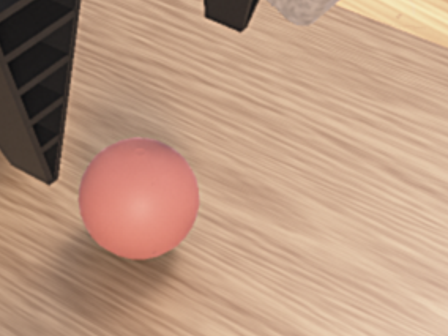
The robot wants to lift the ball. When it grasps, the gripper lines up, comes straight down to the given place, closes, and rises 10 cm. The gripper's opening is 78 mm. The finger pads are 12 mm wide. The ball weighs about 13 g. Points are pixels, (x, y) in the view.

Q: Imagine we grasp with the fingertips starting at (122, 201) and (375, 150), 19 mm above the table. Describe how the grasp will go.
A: A finger hits the ball on the way in.
